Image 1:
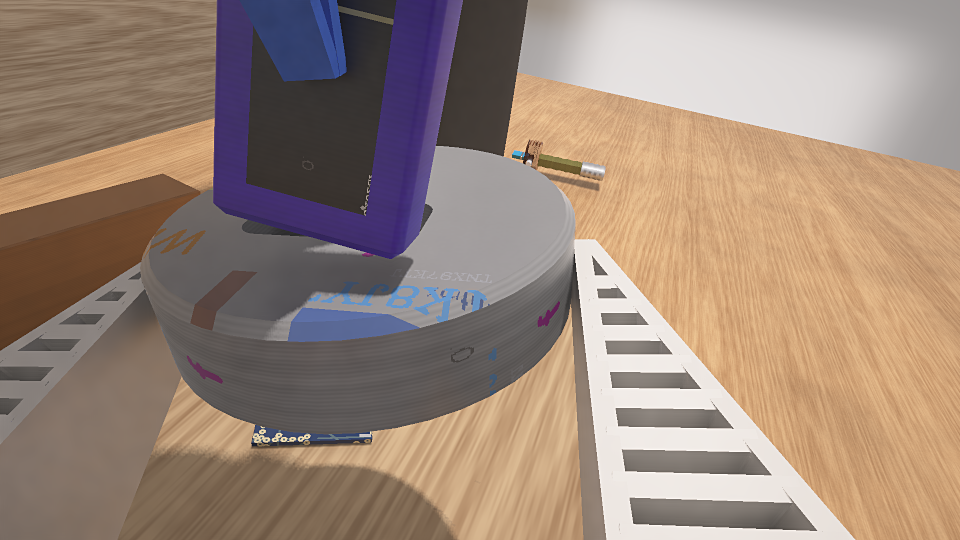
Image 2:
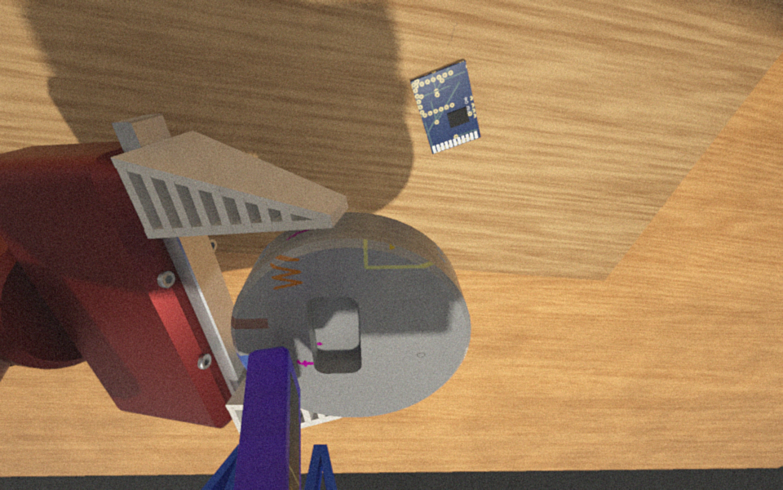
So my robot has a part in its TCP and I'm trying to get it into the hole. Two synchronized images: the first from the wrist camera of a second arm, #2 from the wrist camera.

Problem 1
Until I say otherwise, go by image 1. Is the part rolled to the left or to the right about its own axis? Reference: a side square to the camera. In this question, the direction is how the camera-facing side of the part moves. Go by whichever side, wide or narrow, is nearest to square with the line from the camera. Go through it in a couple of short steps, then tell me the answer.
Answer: Across its tip, its midline runs from x=240, y=206 to x=399, y=249
Square to the camera, that would run from x=227, y=216 to x=403, y=237
So it's rolled about 23° to the left
Final answer: left
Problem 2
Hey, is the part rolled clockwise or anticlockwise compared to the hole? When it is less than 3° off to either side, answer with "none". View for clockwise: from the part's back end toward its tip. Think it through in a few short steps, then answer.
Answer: Across its tip, its midline runs from x=240, y=206 to x=399, y=249
Matched to the hole, that would run from x=240, y=206 to x=399, y=249
So it's rolled about 0°
Final answer: none
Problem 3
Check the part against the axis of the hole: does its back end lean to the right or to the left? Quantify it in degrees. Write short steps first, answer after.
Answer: Tip at x=319, y=227
20 mm back along its center line: x=336, y=60
If it were straight, that would be at x=284, y=58
The difference has a component of 51.9 px to the right
At about 9.55 px/mm, that's 51.9 / 9.55 = 5.4 mm
Its back end leans asin(5.4 / 20) = 16° that way, so its tip points to the left
Final answer: right, 16°
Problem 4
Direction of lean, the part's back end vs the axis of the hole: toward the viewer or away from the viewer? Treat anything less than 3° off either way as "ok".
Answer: ok
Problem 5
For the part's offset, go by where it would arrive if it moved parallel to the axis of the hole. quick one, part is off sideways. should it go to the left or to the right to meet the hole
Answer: to the right
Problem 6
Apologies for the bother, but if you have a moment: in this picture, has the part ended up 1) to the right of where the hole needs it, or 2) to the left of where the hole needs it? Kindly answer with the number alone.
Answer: 2
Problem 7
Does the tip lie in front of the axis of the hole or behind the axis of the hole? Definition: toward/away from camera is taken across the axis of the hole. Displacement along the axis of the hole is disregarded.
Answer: in front
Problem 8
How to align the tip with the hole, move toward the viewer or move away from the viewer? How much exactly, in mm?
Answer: away, 15.6 mm
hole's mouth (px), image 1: x=339, y=217
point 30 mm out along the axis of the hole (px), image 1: x=299, y=2
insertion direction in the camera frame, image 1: [0.04, 0.86, 0.51]
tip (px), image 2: x=276, y=369
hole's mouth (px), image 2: x=335, y=338
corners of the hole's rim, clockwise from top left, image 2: x=304, y=297, x=358, y=296, x=362, y=373, x=315, y=374
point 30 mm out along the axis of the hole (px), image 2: x=321, y=449
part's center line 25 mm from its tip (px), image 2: x=272, y=479
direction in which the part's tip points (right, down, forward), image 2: [-0.18, -0.67, 0.72]
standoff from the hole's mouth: 5.8 mm
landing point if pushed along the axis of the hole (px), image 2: x=281, y=352
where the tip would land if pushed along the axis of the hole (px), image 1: x=327, y=268
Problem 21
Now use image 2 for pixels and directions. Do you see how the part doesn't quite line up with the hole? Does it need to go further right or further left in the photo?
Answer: It needs to go further right.
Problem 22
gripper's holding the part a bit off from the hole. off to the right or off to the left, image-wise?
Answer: to the left
